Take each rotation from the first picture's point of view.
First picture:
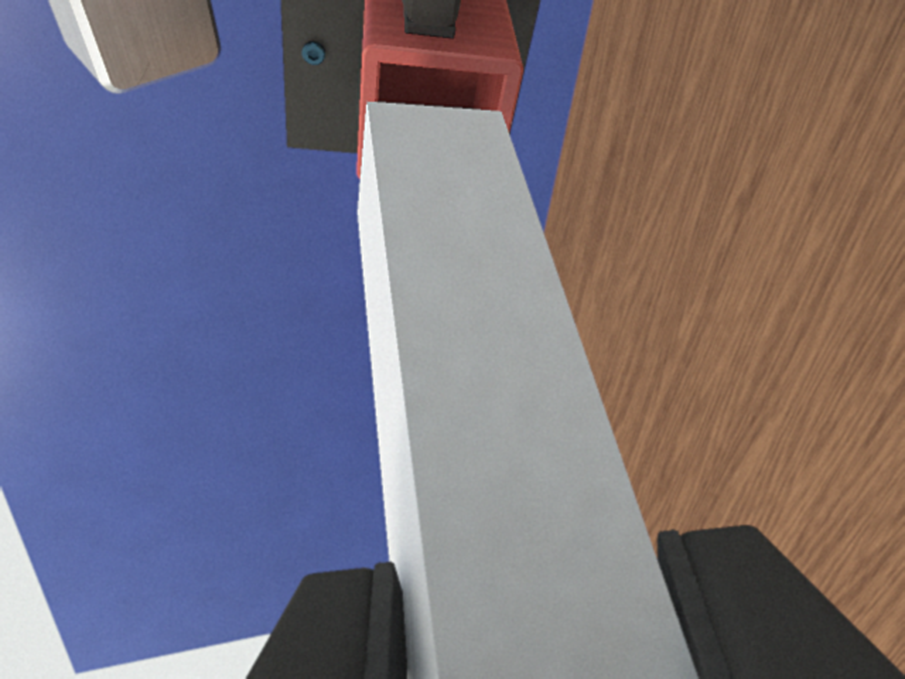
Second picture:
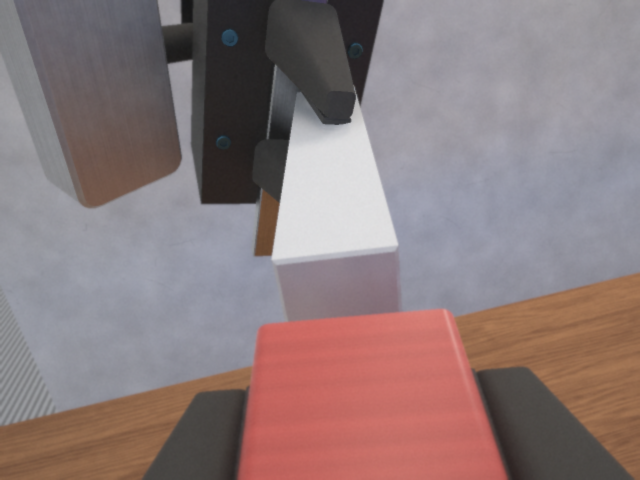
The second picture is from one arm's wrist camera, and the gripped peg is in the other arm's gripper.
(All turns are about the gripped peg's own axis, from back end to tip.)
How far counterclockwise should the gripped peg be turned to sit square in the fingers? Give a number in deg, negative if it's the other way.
17

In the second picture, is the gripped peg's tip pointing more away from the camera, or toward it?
Toward

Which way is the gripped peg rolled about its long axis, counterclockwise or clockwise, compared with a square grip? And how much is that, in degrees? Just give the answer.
17° clockwise
